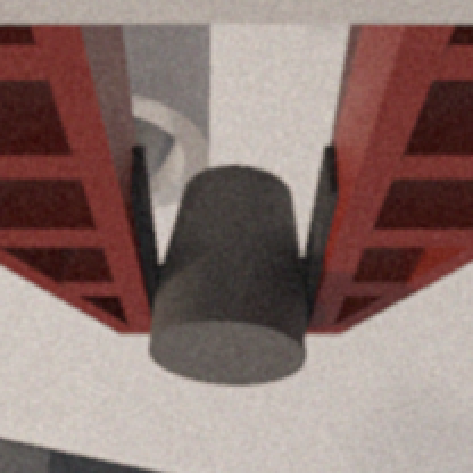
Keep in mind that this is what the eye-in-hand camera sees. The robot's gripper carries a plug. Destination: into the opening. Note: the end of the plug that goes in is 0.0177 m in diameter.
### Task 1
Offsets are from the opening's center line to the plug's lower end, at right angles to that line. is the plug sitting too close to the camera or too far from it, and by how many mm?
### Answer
too close to the camera, 1.7 mm
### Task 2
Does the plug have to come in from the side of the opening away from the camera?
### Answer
No
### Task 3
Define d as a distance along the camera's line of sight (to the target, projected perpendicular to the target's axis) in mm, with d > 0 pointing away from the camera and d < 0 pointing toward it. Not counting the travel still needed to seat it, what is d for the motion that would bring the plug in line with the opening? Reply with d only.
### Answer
1.7
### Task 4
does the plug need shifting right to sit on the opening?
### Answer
no
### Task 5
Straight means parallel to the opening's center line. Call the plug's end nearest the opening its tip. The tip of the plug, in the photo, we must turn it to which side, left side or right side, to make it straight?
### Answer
left
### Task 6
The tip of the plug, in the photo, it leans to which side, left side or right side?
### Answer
right
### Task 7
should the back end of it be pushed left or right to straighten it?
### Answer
right
